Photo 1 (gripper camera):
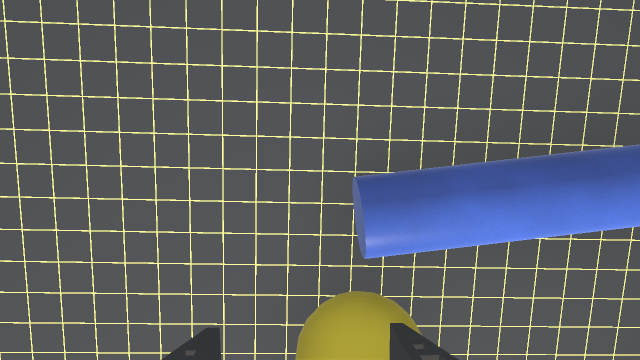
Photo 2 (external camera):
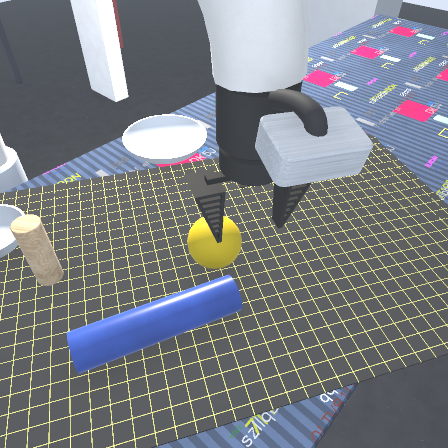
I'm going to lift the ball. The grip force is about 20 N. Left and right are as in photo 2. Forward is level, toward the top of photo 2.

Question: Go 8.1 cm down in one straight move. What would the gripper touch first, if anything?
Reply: The ball
